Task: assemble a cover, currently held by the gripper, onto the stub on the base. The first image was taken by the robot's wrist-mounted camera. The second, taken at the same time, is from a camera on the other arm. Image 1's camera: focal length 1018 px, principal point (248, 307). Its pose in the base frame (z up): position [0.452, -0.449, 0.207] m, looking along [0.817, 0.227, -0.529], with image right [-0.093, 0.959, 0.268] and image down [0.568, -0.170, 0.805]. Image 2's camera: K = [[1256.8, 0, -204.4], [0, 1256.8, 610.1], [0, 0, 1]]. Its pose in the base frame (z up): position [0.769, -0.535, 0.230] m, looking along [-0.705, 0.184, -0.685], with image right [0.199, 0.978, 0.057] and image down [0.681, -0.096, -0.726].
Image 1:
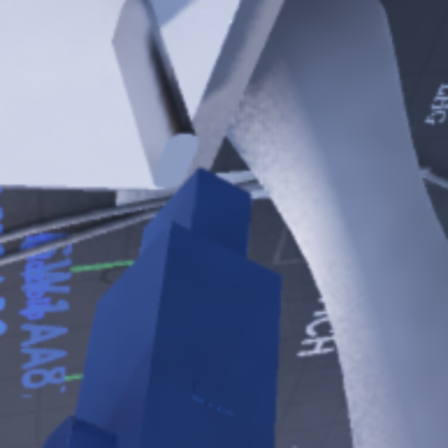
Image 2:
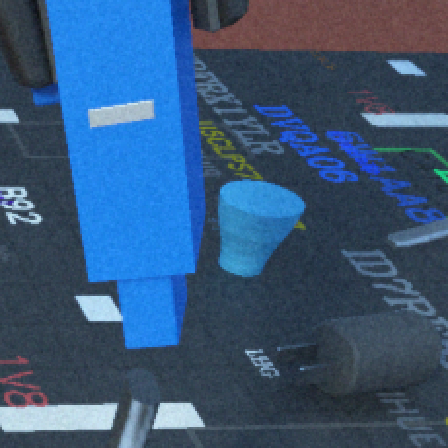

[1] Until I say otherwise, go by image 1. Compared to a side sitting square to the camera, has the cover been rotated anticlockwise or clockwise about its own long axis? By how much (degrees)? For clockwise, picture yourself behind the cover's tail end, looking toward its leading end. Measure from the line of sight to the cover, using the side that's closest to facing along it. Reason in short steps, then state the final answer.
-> Across its leading end, its midline runs from (170, 197) to (223, 225)
Square to the camera, that would run from (165, 207) to (228, 215)
So it's rolled about 27° clockwise
Final answer: Clockwise, 27°

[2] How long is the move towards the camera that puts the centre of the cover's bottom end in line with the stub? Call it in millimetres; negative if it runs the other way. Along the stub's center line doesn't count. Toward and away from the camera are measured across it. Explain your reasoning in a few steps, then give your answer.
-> Image 1: leading end at (197, 211), stub at (175, 162)
Image 2: leading end at (156, 322), stub at (143, 386)
Let g be the gap along the axis, d the offset away from image 1's camera, and s the offset to the right in image 1
s ≈ 0.9 mm
In image 1 it looks 8.4 mm out along the axis: 0.76 g + 0.66 d = 8.4
In image 2 it looks 12.3 mm out along the axis: 0.86 g - 0.36 d + 0.37 s = 12.3
Solving: g = 13.0 mm, d = -2.2 mm
Final answer: -2.2

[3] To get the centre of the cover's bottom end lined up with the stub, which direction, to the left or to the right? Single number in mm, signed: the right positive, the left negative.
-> -0.9

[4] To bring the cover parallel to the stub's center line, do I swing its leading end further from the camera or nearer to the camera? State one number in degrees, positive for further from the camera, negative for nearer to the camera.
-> -10

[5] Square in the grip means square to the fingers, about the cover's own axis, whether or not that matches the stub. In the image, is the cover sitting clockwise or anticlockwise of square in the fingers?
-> clockwise

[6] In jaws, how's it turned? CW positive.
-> +23°

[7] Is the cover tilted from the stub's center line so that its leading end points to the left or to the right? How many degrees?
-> Right, 17°

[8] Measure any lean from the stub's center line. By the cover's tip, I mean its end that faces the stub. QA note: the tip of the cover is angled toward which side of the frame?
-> Right

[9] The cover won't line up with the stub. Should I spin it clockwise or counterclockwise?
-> Spin it 15° counterclockwise.

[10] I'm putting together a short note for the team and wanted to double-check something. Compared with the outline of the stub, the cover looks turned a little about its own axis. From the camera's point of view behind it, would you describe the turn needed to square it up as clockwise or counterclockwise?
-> Counterclockwise
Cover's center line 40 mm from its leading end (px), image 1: (170, 424)
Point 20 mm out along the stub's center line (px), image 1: (204, 255)
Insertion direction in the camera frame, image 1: [-0.27, -0.81, 0.53]
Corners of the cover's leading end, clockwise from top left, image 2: (136, 300), (187, 295), (179, 345), (125, 349)
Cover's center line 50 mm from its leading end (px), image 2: (127, 64)
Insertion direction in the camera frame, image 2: [-0.06, 0.73, 0.68]
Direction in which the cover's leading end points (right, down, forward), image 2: [0.28, 0.71, 0.64]
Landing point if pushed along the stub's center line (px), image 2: (140, 379)
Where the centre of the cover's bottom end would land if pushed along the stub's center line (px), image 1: (177, 151)

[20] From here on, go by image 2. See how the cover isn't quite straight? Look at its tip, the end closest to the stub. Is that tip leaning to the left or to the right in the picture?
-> Right

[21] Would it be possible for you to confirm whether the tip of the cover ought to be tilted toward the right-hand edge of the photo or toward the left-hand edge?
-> It ought to be tilted toward the left-hand edge.
